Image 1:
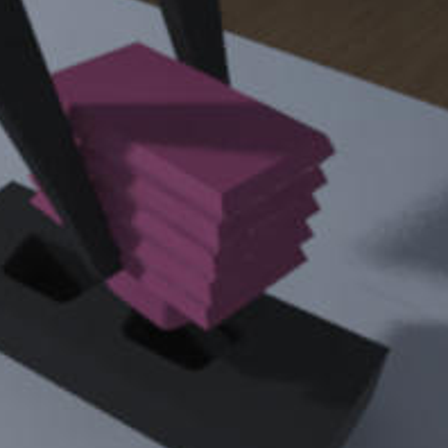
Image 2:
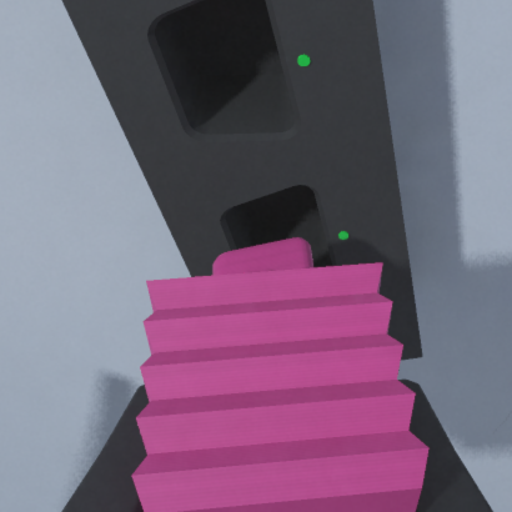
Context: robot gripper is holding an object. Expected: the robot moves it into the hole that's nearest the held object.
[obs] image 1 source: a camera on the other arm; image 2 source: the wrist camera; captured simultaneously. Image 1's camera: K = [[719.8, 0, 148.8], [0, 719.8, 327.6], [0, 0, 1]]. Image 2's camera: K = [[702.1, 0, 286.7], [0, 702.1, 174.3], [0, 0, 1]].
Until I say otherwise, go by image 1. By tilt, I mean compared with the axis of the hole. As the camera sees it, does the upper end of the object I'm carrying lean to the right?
Yes
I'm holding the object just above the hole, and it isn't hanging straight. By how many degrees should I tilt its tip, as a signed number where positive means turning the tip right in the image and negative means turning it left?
2.7°
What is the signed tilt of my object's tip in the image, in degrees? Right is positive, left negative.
-2.7°
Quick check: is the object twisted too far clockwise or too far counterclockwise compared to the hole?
clockwise
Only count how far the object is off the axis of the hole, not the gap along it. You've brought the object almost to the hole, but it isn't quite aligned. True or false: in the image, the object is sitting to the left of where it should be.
True
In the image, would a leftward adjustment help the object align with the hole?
No
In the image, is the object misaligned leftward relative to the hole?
Yes
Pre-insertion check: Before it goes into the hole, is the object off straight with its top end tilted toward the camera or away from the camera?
Its top end is tilted 1.6° away from the camera.
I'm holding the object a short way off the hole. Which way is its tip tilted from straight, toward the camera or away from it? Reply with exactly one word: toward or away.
toward
